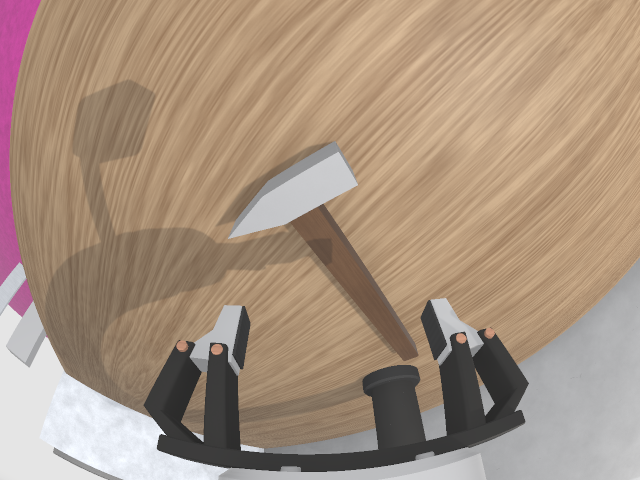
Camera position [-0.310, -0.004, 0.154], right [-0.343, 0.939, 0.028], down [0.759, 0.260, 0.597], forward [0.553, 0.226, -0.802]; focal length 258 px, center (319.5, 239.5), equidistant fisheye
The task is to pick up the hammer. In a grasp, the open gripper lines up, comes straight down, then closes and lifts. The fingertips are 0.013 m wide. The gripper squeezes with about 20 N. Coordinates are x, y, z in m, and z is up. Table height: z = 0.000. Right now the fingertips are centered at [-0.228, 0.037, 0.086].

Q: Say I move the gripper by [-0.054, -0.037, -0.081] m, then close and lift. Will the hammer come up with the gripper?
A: No.

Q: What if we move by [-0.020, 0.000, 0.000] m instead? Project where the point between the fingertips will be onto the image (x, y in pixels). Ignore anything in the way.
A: [358, 285]

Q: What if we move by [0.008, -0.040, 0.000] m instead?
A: [243, 306]

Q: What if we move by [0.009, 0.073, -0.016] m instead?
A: [438, 319]

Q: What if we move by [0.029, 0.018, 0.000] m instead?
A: [348, 350]
